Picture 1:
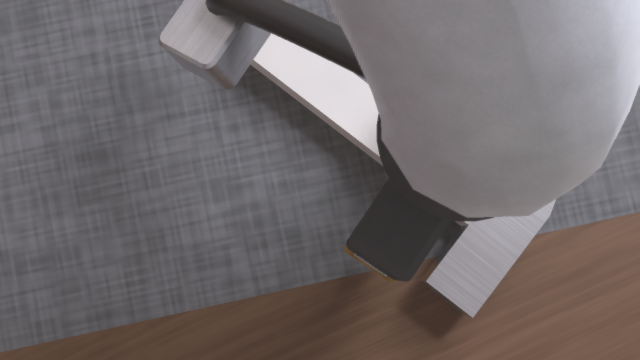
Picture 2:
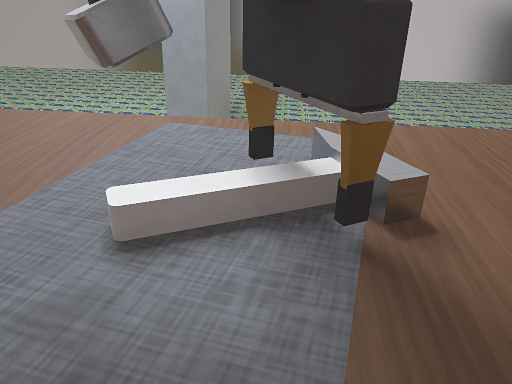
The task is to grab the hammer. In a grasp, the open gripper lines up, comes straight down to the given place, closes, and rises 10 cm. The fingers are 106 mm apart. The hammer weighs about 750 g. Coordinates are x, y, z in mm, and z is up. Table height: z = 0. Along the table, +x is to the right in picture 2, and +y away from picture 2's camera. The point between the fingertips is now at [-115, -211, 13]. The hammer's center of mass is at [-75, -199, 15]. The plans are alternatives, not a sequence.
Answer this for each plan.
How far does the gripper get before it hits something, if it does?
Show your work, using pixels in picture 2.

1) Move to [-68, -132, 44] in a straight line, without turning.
Path of the gripper's tip: [298, 182] to [347, 112]
Height above the table: 13 mm to 44 mm
After 28 mm, a finger hits the hammer at [382, 188].
Answer: About 28 mm

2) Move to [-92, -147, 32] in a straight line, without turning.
Path of the gripper's tip: [298, 182] to [321, 130]
Height above the table: 13 mm to 32 mm
After 33 mm, a finger hits the hammer at [374, 184].
Answer: About 33 mm

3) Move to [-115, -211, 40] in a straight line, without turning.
Path of the gripper's tip: [298, 182] to [301, 145]
Height above the table: 13 mm to 40 mm
Nothing is in the way.
Answer: All the way
